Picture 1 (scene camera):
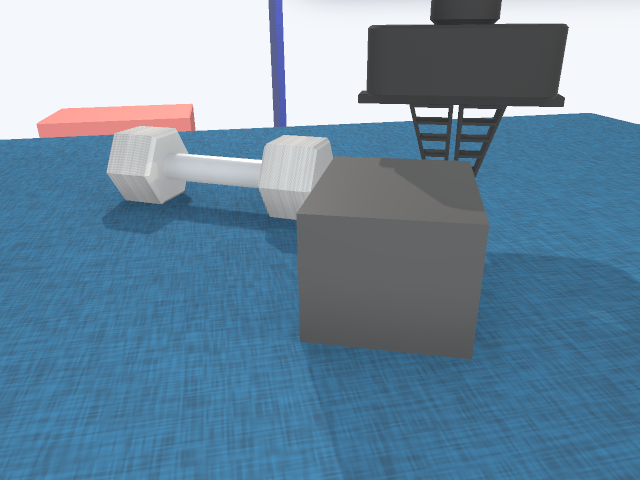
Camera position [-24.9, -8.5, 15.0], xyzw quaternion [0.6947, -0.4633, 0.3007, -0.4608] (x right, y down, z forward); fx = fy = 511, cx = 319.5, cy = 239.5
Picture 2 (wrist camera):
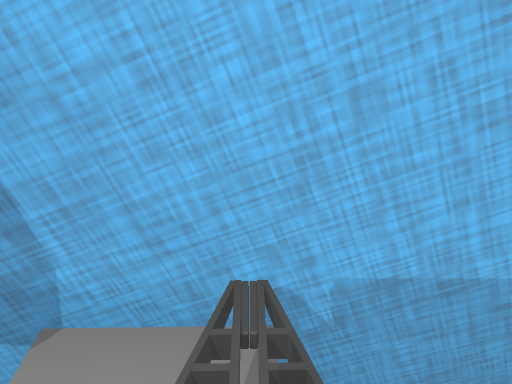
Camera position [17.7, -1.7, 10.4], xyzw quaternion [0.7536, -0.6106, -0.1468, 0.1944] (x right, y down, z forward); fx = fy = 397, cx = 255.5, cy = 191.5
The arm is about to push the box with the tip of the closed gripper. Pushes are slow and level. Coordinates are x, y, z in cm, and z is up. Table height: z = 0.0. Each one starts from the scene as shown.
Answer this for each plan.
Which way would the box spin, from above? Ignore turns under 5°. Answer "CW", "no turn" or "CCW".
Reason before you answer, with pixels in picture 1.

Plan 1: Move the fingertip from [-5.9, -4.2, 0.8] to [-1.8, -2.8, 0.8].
Center of mass: [393, 242]
Path: [398, 357] to [393, 309]
The line of the push goes through the center of mass.
That leaves almost no lever to turn it.
Answer: no turn

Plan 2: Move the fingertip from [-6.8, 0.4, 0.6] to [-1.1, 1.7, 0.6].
Center of mass: [393, 242]
Path: [298, 351] to [321, 291]
Looking along the push, its line passes 3.9 cm left of the center of mass.
Pushing on the left turns it clockwise.
Answer: CW

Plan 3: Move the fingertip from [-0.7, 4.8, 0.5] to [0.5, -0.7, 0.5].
Center of mass: [393, 242]
Path: [276, 280] to [369, 287]
Looking along the push, its line passes 0.1 cm right of the center of mass.
That leaves almost no lever to turn it.
Answer: no turn
